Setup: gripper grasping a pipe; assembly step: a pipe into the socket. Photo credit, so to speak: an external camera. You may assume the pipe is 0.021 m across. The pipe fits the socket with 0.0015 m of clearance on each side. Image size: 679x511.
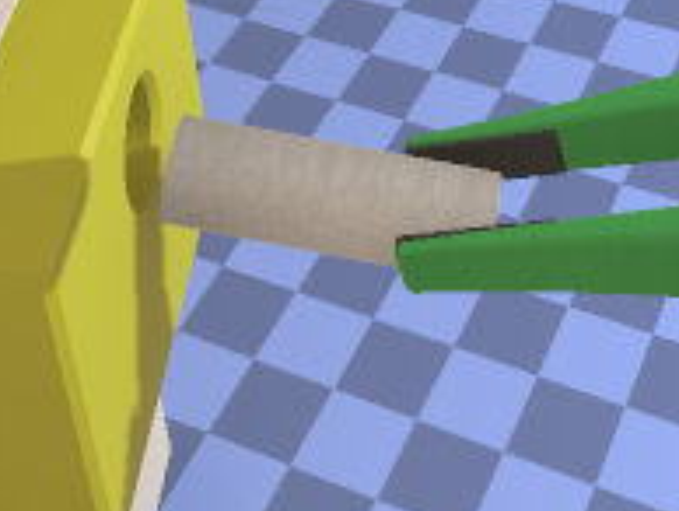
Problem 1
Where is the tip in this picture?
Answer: (174,168)

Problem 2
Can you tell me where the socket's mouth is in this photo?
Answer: (143,141)

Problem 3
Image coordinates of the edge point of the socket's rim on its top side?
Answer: (147,78)

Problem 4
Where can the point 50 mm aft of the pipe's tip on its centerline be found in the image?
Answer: (423,215)

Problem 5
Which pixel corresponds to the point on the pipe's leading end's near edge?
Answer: (165,168)

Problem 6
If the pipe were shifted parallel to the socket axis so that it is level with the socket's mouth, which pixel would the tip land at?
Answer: (147,167)

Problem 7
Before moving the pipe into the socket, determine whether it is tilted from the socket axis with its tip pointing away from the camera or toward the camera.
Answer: toward

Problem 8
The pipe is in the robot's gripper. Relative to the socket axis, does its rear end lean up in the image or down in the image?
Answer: down

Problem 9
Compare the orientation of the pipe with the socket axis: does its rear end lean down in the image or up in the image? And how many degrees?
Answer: down, 9°

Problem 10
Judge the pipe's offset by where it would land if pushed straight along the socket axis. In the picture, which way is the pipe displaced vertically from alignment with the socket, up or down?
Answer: Down

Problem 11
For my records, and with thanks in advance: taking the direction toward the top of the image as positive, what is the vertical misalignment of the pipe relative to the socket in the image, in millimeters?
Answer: -5.0 mm

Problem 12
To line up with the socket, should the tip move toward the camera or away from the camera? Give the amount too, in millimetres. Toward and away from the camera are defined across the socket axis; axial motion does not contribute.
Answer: Can't tell exactly from this view: probably between 10.0 mm toward and 2.0 mm away. A closer look or another angle would help.
